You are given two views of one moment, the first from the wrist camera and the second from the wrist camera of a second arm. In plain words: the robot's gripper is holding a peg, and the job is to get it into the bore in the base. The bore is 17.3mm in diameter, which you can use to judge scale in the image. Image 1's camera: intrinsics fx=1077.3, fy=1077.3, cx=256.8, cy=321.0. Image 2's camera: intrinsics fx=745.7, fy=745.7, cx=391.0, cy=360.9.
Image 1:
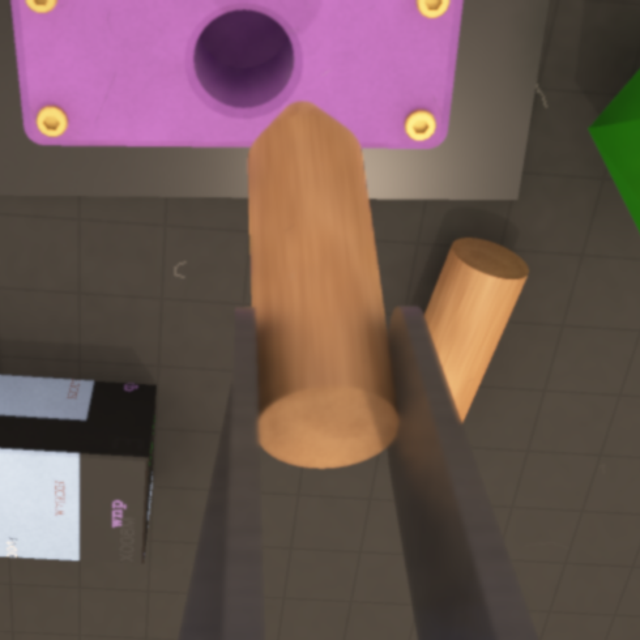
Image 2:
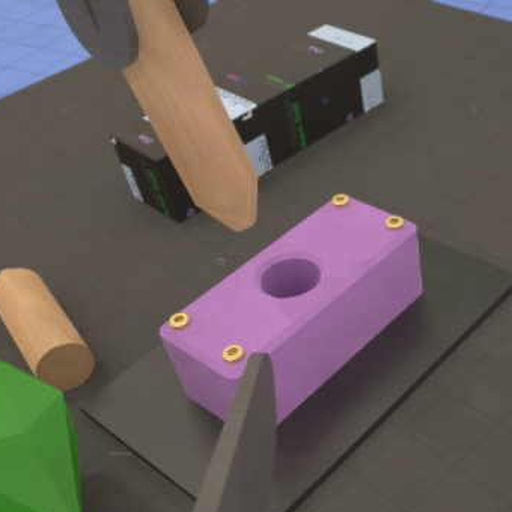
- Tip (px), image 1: (301, 117)
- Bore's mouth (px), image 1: (243, 62)
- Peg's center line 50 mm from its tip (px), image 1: (323, 375)
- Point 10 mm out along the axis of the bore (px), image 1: (244, 82)
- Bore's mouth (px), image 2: (289, 274)
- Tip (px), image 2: (245, 224)
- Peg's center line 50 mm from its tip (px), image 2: (142, 26)
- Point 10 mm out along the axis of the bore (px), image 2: (282, 245)
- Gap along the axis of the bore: 22.0 mm
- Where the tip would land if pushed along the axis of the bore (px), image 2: (264, 289)
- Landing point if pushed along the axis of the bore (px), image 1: (294, 69)
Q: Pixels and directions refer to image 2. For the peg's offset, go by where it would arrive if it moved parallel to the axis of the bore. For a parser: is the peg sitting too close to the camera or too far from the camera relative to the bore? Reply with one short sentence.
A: It is too close to the camera.
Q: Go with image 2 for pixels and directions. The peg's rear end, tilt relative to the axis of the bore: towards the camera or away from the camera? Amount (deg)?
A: Away, 14.2°
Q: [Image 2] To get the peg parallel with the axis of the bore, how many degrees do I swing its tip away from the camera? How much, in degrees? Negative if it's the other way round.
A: 14.2
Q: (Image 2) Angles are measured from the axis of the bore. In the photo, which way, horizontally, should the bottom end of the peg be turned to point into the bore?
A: Left
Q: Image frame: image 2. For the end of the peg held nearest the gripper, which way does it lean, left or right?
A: left
